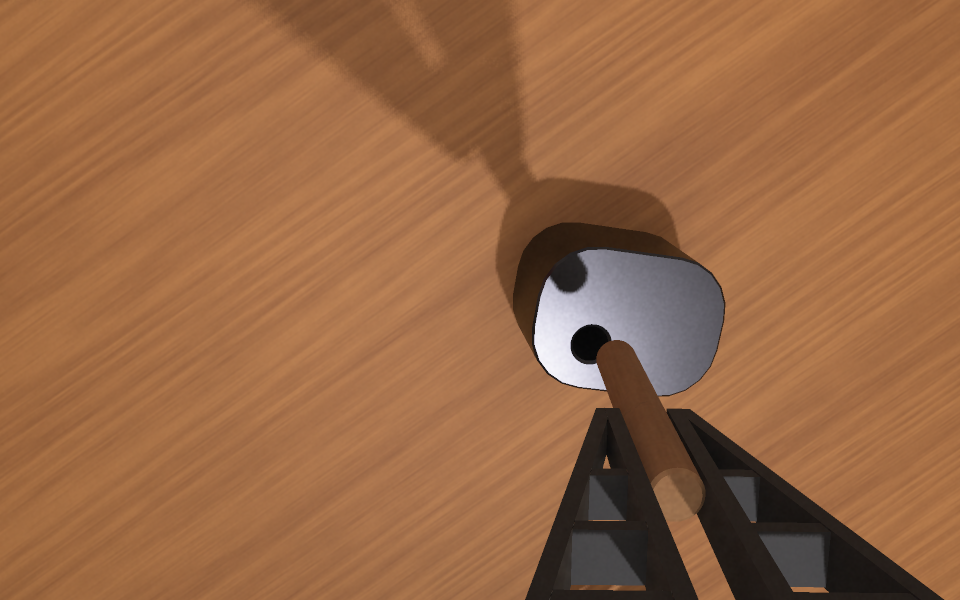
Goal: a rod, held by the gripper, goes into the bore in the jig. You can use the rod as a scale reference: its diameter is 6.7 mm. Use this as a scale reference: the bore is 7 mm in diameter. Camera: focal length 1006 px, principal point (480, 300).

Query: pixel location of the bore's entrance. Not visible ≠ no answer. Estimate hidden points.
(591, 344)

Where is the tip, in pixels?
(615, 358)

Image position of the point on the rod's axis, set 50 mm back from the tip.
(667, 473)

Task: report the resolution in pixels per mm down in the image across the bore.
4.9

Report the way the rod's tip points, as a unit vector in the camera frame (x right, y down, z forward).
[0.01, -0.22, 0.97]

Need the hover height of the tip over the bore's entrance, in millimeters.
23.1 mm

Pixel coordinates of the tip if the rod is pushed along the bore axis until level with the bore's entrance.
(586, 320)

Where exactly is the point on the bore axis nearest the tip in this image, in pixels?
(620, 385)

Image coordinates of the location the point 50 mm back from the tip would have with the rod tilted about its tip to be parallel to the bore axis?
(715, 486)

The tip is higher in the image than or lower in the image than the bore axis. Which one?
higher

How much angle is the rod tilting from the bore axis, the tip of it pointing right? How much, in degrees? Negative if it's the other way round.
7

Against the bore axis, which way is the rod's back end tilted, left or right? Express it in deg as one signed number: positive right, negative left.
-7

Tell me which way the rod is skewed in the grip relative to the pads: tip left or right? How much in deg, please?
0 degrees

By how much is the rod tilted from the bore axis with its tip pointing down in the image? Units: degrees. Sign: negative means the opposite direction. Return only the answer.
2
